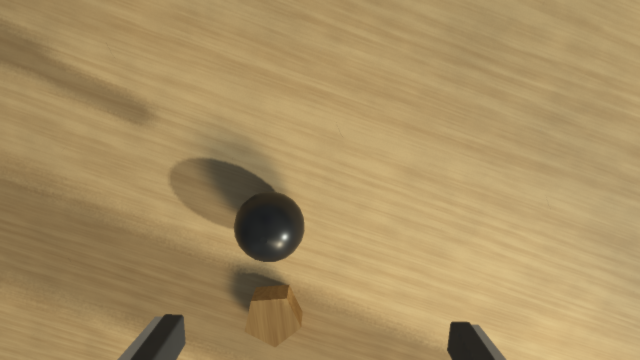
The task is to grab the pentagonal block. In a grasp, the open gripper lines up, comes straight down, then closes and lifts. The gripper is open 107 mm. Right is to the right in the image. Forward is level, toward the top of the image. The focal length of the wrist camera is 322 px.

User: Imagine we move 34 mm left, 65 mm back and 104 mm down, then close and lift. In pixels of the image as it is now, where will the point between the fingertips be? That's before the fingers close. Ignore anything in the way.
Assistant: (275, 314)

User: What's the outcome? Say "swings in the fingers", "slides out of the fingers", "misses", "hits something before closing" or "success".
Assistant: misses
